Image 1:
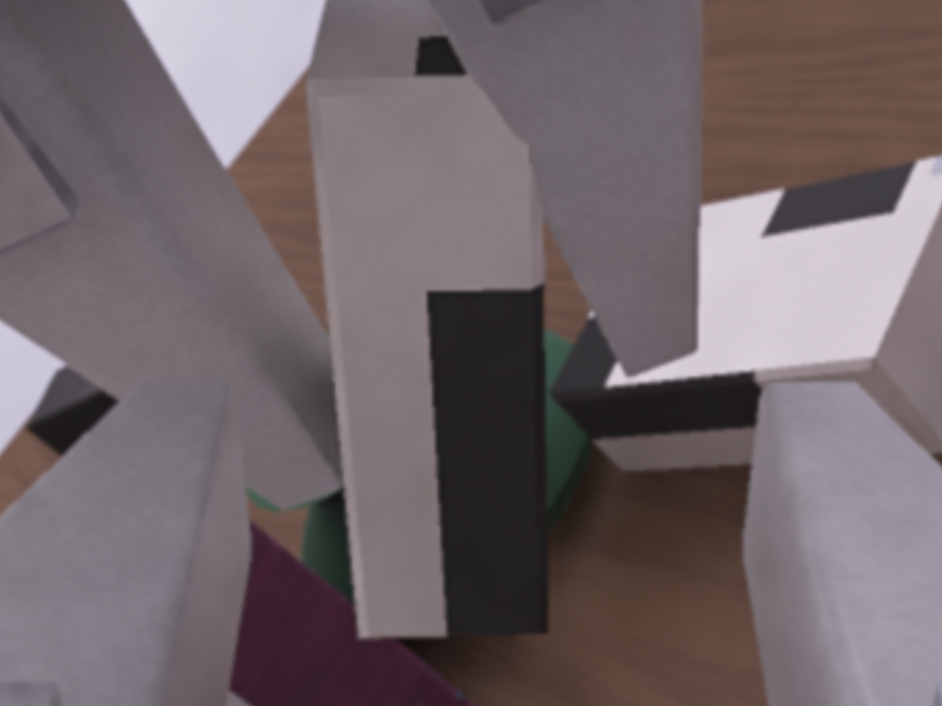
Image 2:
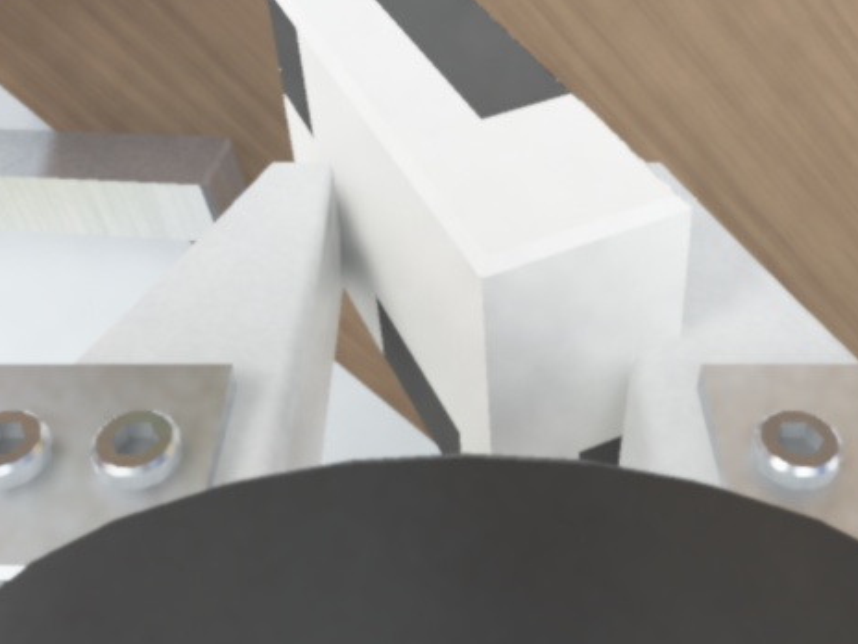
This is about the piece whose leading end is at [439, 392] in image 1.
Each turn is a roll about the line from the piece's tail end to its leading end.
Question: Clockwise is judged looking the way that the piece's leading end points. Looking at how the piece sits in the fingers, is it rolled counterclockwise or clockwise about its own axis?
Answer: Counterclockwise
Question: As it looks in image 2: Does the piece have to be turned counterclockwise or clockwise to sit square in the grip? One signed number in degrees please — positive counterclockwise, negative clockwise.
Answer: -24
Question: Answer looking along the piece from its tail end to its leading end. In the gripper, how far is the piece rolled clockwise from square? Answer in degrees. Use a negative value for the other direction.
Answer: -24
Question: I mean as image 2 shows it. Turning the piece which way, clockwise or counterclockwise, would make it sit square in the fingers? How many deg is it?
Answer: 24° clockwise
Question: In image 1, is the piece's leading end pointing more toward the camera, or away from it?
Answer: Toward
